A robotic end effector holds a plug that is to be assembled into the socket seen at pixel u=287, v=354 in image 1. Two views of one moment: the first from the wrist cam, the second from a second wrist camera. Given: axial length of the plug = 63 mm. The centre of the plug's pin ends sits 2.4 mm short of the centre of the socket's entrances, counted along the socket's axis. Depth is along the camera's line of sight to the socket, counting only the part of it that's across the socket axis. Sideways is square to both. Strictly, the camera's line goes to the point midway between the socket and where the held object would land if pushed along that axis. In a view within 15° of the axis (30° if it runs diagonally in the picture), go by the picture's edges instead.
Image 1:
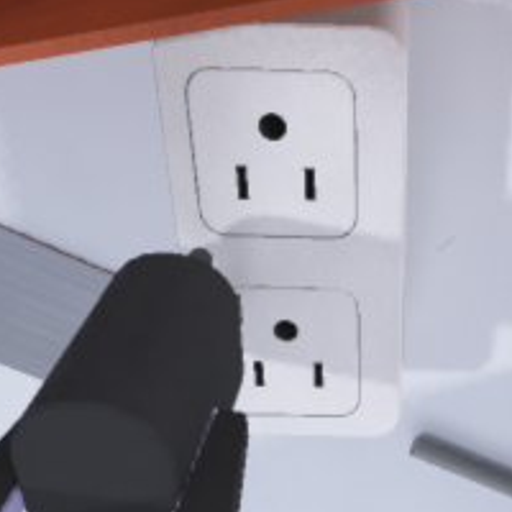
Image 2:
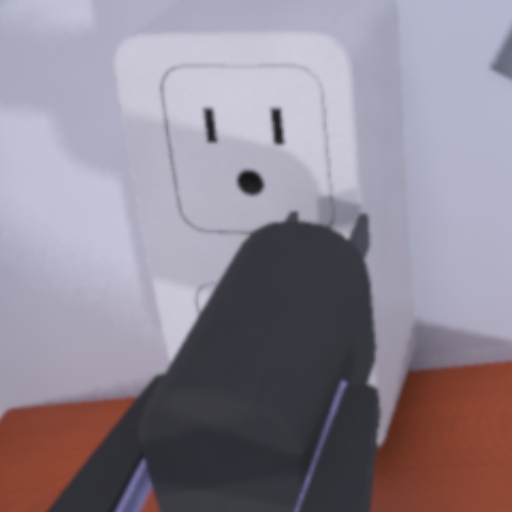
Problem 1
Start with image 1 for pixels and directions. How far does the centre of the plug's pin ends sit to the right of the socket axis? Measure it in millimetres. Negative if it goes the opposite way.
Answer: -20.2

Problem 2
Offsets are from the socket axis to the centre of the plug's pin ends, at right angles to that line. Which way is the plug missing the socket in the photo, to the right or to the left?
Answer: It's missing it to the left.

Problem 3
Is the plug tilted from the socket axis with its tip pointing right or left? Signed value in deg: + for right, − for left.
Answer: 1.9

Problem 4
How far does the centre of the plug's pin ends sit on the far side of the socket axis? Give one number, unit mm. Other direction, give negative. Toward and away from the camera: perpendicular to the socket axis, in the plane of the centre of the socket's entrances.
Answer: -12.1
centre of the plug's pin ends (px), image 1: (204, 283)
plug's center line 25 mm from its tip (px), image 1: (170, 352)
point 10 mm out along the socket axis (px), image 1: (281, 381)
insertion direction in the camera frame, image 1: [-0.01, -0.55, 0.83]
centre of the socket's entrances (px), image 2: (246, 152)
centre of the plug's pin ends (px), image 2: (333, 252)
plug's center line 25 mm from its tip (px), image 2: (297, 330)
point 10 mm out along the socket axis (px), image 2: (226, 177)
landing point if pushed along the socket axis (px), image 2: (336, 246)
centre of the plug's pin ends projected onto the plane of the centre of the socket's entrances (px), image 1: (206, 277)
